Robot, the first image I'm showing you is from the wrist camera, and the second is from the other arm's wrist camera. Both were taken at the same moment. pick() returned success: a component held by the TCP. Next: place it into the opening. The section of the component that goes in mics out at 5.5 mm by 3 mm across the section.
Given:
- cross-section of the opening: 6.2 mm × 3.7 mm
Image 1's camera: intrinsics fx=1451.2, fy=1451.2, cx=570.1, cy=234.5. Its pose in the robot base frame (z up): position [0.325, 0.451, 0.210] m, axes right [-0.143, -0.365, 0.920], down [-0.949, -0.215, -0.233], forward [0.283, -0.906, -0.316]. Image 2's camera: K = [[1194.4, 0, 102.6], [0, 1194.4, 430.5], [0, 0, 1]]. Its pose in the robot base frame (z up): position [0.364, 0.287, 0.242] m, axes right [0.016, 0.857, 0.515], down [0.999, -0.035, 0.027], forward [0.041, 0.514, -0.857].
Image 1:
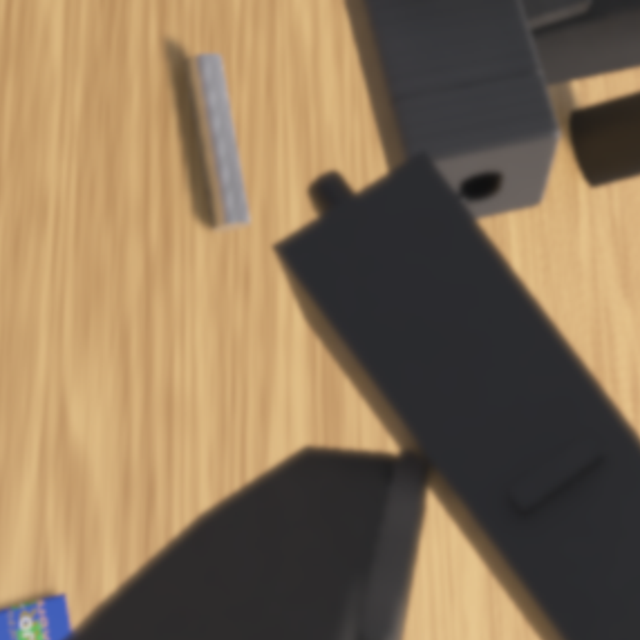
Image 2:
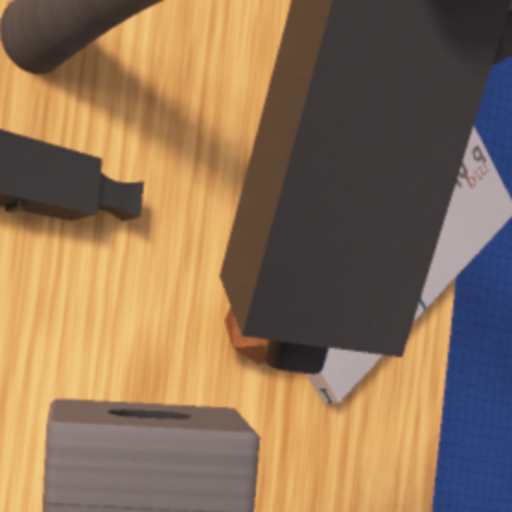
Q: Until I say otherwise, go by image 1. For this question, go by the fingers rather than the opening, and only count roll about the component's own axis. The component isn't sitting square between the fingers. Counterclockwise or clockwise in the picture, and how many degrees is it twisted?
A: Counterclockwise, 4.8°
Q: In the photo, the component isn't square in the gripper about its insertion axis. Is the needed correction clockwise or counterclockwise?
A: Clockwise
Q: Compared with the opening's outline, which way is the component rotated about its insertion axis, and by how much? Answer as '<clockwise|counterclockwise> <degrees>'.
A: counterclockwise 4.9
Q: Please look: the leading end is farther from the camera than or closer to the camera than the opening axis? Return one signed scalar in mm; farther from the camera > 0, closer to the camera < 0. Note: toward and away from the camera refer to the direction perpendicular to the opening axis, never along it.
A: -15.2
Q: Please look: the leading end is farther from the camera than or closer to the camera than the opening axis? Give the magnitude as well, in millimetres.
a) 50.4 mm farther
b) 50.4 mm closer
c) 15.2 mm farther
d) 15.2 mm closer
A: d
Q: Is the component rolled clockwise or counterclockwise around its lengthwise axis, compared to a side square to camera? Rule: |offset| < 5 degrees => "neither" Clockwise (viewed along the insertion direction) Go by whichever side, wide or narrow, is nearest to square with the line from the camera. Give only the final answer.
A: clockwise
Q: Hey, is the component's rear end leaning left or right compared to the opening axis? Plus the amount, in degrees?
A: 20.6 degrees right
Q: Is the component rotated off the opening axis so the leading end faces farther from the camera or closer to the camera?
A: farther
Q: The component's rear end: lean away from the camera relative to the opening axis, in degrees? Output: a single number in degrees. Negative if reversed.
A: -4.3
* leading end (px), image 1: [325, 190]
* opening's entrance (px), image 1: [479, 187]
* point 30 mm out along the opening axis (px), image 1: [572, 517]
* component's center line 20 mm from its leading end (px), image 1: [474, 390]
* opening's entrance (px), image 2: [149, 414]
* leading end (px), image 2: [292, 365]
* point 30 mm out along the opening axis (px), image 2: [174, 19]
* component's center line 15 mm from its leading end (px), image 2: [337, 208]
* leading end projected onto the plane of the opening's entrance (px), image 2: [289, 399]
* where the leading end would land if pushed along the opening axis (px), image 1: [316, 154]
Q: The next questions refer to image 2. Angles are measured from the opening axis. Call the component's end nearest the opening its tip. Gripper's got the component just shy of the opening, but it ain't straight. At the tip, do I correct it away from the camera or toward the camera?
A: Toward
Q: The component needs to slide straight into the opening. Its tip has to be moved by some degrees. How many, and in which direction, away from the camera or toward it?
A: 19.1 degrees, toward the camera.
